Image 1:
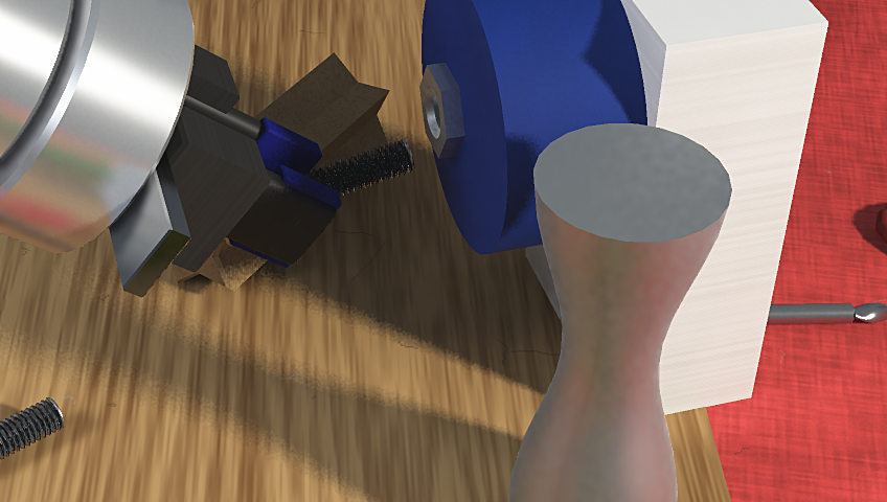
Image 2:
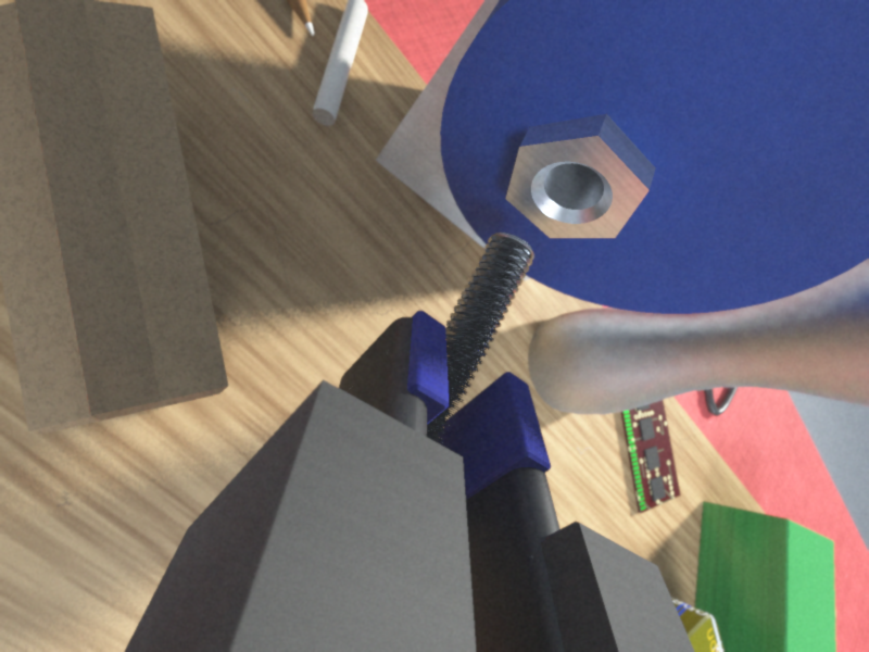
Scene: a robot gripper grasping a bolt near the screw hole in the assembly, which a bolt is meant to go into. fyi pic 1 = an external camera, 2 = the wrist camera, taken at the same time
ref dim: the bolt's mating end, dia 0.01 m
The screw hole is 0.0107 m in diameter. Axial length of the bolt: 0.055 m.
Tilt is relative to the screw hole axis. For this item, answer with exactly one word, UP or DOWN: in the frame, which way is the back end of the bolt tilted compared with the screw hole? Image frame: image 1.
DOWN

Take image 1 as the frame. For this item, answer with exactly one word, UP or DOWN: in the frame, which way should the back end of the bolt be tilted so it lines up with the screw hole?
UP

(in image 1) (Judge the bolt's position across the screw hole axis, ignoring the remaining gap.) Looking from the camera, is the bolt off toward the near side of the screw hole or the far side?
Far side

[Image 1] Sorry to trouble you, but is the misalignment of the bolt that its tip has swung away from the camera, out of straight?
No

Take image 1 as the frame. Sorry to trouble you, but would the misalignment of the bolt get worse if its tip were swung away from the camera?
No

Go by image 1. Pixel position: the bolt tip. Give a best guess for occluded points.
(409, 154)

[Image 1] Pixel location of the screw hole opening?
(432, 112)

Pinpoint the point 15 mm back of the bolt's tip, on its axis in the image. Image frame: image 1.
(357, 172)

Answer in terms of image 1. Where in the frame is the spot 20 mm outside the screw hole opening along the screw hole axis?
(361, 123)

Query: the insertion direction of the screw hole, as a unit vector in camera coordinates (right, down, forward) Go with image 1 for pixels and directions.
[0.96, -0.16, 0.24]

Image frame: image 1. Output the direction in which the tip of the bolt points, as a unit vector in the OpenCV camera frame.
[0.93, -0.33, 0.15]

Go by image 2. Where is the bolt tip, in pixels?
(512, 246)

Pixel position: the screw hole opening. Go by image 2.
(570, 195)

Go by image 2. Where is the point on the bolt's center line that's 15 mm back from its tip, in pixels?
(480, 310)

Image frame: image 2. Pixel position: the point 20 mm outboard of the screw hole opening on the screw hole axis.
(535, 283)

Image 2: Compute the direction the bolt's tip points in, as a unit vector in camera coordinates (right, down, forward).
[0.46, -0.87, 0.20]

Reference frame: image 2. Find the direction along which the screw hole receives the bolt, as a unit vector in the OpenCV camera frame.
[0.41, -0.83, 0.37]

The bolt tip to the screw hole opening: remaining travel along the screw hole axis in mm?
7 mm

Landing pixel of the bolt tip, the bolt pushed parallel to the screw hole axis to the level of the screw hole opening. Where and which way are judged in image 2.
(523, 222)

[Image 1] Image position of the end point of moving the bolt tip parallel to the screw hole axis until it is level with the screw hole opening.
(431, 151)

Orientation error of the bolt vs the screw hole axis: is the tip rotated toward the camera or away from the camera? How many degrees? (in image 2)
10.4° toward

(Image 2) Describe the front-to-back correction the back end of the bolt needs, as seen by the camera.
Leaning toward the camera

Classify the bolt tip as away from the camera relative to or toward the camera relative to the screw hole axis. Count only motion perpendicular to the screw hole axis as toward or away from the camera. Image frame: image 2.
away

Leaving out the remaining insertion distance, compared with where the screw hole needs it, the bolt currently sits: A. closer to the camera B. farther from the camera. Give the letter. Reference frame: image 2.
B
